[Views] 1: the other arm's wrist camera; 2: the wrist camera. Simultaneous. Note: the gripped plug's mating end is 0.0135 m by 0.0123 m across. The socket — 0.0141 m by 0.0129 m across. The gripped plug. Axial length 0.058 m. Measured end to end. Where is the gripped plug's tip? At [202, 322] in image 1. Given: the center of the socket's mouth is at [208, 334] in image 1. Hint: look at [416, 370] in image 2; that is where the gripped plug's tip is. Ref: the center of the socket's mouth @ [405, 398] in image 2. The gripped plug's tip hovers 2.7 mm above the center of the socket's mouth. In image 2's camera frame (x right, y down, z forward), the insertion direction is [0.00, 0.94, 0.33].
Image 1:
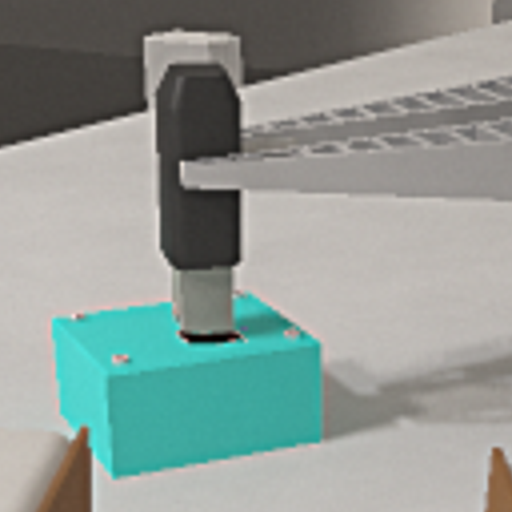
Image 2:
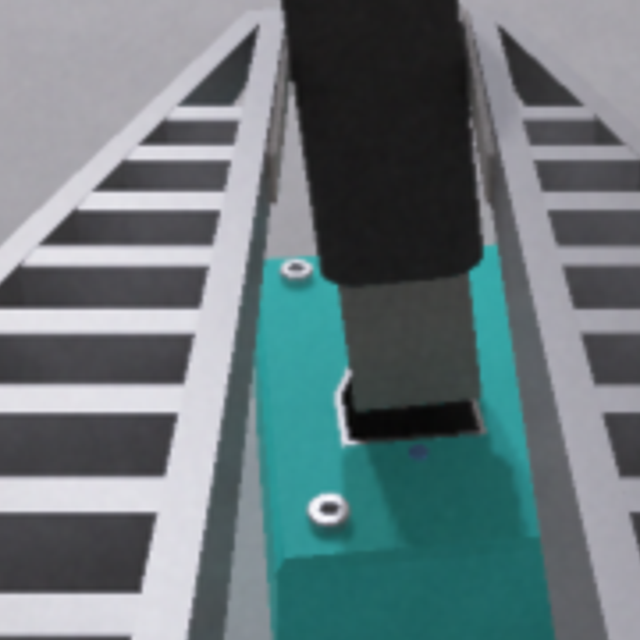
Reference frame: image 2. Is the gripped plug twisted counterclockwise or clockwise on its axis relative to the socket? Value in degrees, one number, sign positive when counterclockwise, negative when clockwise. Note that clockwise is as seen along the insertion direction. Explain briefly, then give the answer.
Across its lower end, its midline runs from [355, 376] to [478, 364]
Matched to the socket, that would run from [356, 381] to [477, 360]
So it's rolled about 7° clockwise
=> -7
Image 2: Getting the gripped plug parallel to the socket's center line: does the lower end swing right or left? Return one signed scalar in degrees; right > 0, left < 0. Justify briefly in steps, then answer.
Lower end at [416, 370]
30 mm back along its center line: [387, 126]
If it were straight, that would be at [420, 124]
The difference has a component of 33.5 px left
At about 9.74 px/mm, that's 33.5 / 9.74 = 3.4 mm
Its rear end leans asin(3.4 / 30) = 7° that way, so its lower end points right
=> -7
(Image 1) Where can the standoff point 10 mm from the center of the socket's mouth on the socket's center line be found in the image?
[207, 293]
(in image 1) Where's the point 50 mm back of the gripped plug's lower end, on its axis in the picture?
[198, 108]
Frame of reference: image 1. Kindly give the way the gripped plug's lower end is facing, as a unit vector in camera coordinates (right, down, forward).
[-0.03, 0.81, 0.59]
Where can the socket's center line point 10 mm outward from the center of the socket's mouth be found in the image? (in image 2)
[406, 320]
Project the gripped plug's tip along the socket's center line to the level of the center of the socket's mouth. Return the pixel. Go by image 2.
[416, 391]
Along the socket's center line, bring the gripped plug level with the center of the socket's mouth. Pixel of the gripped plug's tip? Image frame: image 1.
[203, 333]
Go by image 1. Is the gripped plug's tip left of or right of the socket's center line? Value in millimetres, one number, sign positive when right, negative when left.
-1.4
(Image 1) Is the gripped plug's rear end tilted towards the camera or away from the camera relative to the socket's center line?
towards
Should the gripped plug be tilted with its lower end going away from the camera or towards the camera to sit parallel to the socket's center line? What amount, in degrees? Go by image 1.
towards, 6°
